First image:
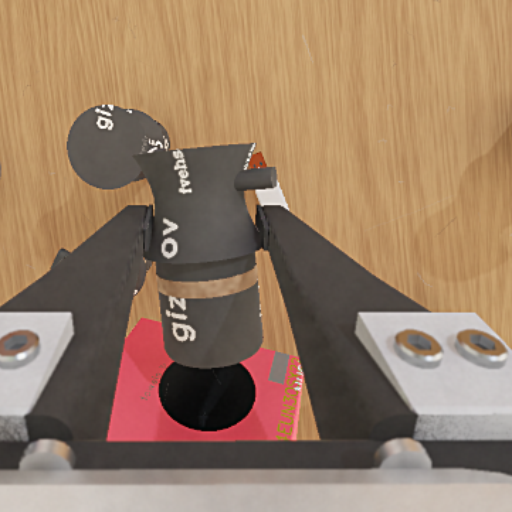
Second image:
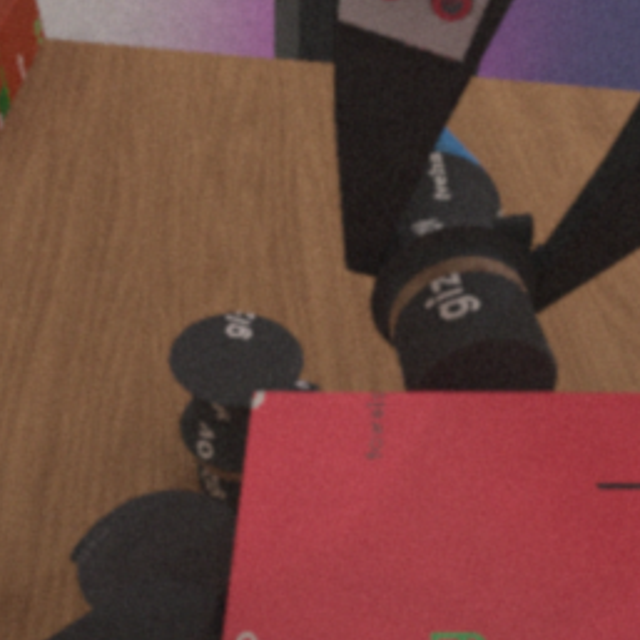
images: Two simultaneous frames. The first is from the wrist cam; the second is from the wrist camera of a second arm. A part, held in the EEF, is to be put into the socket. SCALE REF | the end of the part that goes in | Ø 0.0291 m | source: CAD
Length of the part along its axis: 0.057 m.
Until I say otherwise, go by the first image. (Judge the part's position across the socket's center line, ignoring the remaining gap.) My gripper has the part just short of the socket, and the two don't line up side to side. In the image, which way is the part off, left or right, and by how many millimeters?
Right, 1.8 mm
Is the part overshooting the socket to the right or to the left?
right
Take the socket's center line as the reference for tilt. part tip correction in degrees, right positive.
-7
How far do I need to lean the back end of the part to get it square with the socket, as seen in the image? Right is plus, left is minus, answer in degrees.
7°
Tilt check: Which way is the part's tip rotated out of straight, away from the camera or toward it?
The tip is rotated 17° toward the camera.
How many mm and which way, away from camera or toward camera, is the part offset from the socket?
1.0 mm away from the camera.
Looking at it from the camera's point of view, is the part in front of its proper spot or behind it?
behind
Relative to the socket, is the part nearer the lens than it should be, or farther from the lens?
Farther
